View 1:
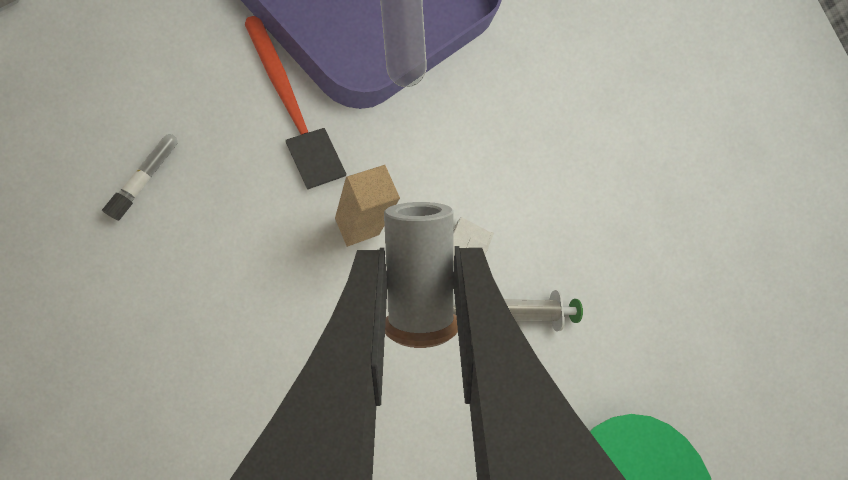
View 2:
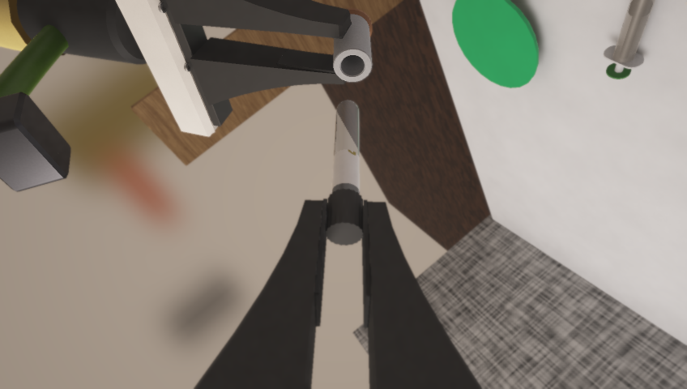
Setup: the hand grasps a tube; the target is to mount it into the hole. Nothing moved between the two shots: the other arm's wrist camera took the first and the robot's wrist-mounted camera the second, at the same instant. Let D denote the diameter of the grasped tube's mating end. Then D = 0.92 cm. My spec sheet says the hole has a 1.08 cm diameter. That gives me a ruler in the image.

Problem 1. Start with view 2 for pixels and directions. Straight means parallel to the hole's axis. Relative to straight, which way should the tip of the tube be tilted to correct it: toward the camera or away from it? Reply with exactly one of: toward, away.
toward
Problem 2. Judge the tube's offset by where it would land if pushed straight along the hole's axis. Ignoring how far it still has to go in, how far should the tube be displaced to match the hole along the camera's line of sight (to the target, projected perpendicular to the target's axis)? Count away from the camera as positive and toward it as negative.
+1.7 mm
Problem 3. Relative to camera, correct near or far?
Far
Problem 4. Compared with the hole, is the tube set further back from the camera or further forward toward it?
Further forward
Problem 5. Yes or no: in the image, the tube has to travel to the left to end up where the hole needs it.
No
